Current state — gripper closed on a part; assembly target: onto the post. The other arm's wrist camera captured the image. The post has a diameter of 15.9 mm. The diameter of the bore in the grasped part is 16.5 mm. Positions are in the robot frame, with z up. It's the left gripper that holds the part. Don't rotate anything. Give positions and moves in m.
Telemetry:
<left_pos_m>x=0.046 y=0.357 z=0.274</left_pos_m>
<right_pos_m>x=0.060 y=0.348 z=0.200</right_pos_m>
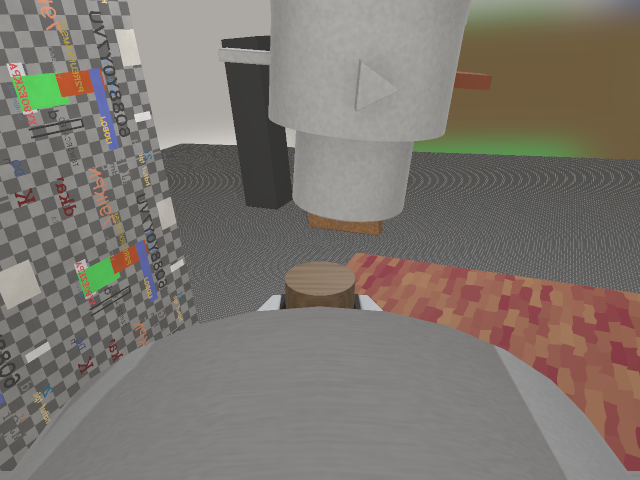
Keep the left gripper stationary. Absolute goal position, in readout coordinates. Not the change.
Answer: x=0.046 y=0.357 z=0.274
